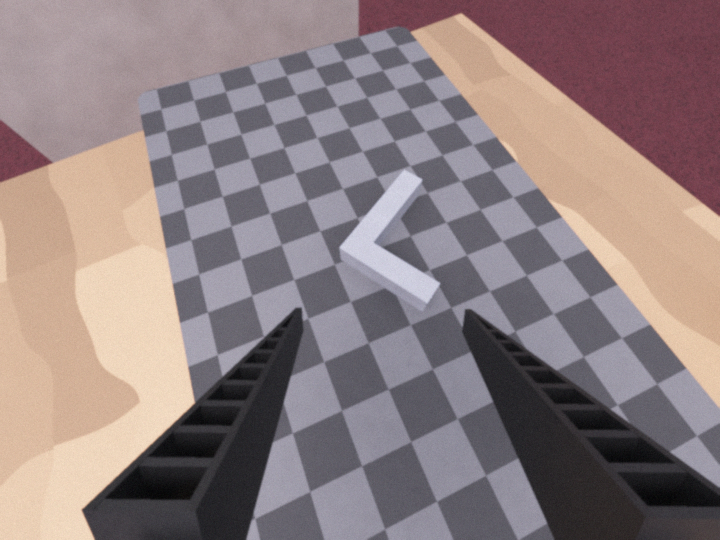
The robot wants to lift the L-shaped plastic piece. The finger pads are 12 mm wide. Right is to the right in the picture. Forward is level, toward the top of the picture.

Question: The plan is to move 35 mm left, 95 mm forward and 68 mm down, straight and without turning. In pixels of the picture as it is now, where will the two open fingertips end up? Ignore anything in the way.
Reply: [282, 226] and [378, 226]

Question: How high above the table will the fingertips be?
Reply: 7 mm

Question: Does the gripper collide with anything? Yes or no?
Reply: Yes
